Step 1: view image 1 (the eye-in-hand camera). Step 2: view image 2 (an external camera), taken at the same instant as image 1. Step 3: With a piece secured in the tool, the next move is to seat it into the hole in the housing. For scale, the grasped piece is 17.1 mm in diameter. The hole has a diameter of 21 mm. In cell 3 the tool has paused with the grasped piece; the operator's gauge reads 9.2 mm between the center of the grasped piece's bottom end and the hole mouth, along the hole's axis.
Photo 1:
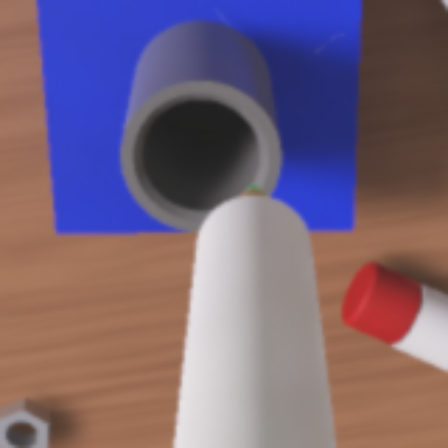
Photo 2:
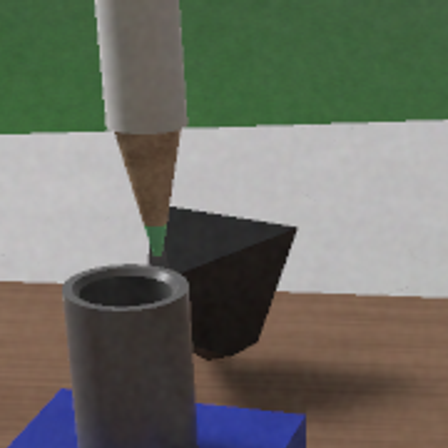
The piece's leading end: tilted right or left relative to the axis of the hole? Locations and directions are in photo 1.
right
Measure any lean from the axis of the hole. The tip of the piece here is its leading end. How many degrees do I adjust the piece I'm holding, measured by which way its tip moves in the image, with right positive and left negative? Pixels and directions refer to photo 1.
-1.6°
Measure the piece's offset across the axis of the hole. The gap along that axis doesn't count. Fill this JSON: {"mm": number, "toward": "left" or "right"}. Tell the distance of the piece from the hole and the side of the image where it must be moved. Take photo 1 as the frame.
{"mm": 9, "toward": "left"}
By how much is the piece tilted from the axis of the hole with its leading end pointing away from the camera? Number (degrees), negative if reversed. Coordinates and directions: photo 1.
2.8
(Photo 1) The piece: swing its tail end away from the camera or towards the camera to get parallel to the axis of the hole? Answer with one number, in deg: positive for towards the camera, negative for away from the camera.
-2.8
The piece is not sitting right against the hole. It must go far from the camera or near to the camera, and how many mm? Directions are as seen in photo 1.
Near to the camera, by 2 mm.
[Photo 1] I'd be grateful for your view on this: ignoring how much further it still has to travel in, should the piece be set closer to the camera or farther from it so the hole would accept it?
closer
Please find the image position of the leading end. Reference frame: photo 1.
(254, 189)
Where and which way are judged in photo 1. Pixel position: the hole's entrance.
(201, 158)
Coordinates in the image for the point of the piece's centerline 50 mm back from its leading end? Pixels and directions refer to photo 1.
(254, 305)
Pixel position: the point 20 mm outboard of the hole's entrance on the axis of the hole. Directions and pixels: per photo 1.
(200, 200)
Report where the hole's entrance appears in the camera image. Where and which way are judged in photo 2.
(125, 286)
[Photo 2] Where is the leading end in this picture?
(157, 255)
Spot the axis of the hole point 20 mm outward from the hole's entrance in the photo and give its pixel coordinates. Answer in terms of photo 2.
(118, 201)
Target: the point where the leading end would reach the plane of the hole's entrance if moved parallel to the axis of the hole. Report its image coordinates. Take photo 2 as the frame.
(160, 294)
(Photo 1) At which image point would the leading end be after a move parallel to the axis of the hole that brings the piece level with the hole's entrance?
(252, 170)
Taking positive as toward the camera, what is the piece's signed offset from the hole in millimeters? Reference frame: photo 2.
+5 mm
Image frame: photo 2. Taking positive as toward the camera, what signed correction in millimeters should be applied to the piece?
-5 mm
